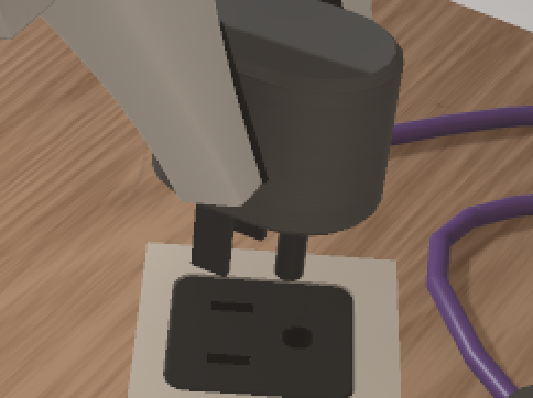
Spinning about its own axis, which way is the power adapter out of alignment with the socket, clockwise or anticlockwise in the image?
It's out clockwise.

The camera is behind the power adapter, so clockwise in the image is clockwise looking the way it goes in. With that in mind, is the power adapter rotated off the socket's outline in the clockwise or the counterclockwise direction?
It's rotated off in the clockwise direction.

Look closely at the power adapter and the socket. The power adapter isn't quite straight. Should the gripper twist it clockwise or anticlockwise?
anticlockwise

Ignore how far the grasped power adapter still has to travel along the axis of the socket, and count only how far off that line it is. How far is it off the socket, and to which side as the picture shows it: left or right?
1.9 mm to the left

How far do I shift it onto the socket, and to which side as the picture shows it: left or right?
1.9 mm to the right

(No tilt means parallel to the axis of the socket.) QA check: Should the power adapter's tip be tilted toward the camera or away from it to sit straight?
The tip should be tilted 6° away from the camera.

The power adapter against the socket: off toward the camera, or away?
away

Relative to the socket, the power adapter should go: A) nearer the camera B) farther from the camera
A

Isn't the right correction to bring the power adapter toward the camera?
Yes
